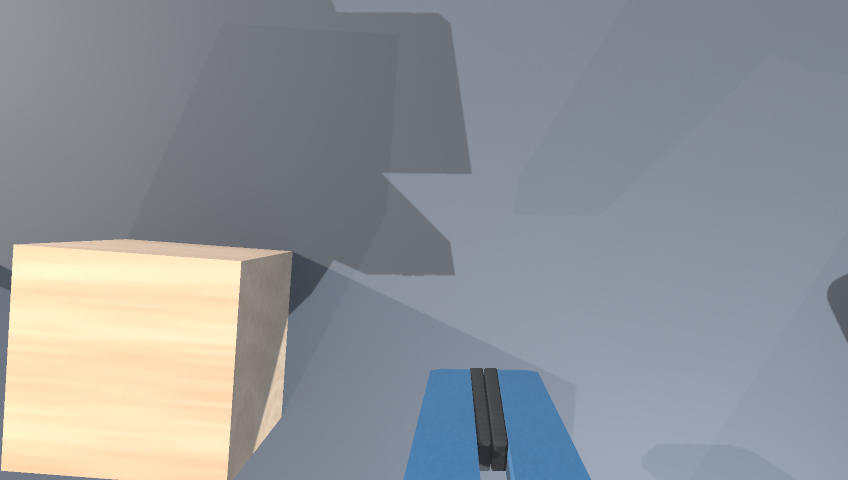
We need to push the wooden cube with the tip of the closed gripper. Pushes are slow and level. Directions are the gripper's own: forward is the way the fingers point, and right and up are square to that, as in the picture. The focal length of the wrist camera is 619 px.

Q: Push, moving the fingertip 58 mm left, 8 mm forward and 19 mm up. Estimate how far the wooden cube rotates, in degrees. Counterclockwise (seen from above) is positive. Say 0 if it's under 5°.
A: 31

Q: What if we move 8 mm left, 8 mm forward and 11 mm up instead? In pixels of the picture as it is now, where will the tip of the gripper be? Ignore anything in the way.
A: (441, 308)

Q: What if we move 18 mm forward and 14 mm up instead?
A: (479, 270)
